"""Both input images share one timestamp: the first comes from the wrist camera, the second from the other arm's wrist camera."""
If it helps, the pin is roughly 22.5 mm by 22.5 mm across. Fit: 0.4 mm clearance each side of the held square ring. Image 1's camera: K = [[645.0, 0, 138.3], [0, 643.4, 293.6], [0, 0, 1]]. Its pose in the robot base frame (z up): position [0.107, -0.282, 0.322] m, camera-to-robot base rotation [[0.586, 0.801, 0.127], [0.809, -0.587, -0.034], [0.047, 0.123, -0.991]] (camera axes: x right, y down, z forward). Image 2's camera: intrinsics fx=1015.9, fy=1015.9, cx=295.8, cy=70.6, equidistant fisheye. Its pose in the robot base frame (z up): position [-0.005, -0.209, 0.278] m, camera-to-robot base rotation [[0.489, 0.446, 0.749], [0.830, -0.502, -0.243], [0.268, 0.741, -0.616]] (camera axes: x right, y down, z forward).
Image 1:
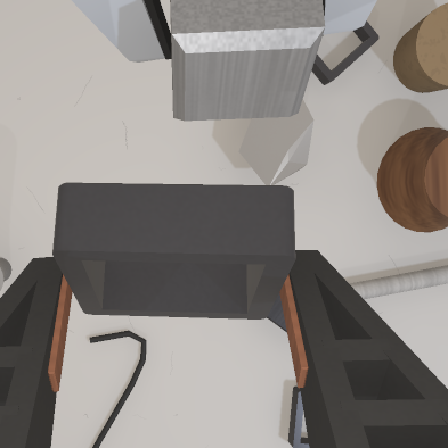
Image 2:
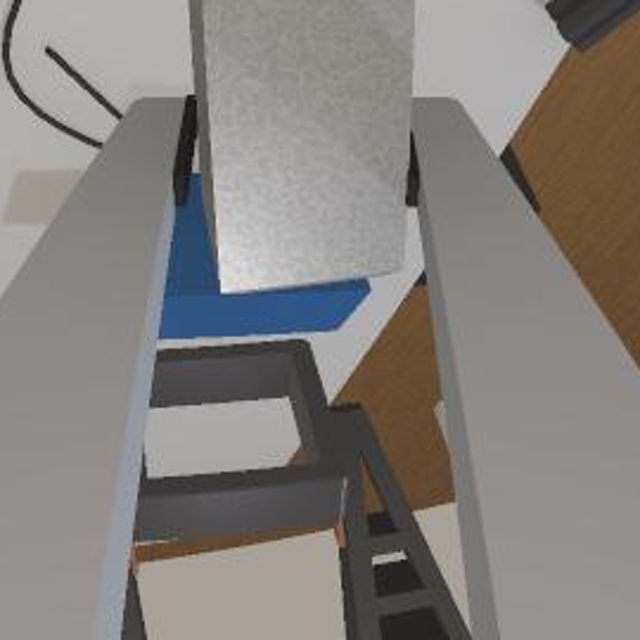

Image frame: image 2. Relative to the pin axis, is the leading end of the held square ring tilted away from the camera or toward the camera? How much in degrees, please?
0 degrees
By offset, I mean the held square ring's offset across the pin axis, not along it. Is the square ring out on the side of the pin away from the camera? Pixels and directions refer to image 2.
No
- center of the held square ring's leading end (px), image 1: (175, 229)
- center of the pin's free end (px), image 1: (241, 87)
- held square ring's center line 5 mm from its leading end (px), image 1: (174, 261)
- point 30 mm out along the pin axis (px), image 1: (252, 259)
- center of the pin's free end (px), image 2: (297, 243)
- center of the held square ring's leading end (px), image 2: (224, 411)
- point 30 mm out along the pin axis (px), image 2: (300, 407)
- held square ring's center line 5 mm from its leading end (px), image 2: (224, 436)
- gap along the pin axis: 25.9 mm
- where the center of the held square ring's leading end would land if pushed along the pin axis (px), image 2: (212, 265)
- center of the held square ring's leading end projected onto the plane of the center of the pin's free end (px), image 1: (171, 79)
